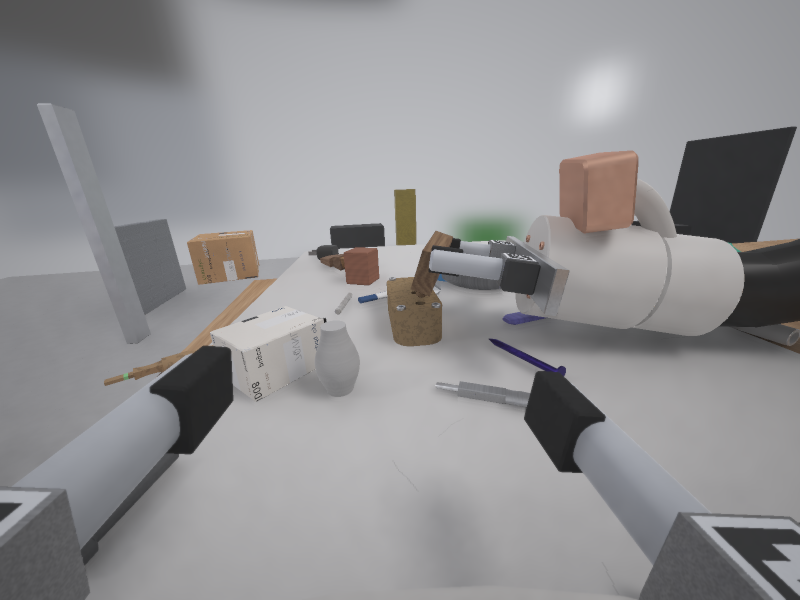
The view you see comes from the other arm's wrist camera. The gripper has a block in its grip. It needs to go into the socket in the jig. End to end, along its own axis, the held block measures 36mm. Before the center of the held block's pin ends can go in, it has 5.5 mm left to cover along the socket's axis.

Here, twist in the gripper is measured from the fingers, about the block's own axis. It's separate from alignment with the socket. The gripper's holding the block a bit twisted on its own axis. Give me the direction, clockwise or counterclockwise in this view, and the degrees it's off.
Clockwise, 5°
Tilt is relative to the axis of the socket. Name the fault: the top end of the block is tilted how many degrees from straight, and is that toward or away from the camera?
14 degrees toward the camera
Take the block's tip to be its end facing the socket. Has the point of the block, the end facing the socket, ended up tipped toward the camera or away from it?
Away from it
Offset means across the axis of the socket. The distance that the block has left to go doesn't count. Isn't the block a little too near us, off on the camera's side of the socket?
No
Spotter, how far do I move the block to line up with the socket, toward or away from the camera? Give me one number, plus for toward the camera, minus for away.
+5.0 mm
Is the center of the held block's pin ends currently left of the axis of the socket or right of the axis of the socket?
right
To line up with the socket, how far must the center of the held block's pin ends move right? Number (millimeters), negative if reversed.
-4.6
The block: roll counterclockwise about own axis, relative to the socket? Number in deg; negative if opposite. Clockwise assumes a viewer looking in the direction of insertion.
-22
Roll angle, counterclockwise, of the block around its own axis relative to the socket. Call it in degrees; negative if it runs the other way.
-22
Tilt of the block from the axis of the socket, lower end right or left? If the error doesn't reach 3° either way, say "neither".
left
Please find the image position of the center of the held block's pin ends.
(424, 287)
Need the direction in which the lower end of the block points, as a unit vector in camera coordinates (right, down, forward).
[-0.23, 0.80, 0.55]
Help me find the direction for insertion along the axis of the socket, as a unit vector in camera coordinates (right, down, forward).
[0.04, 0.94, 0.34]
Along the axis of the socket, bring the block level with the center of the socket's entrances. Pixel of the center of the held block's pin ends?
(424, 295)
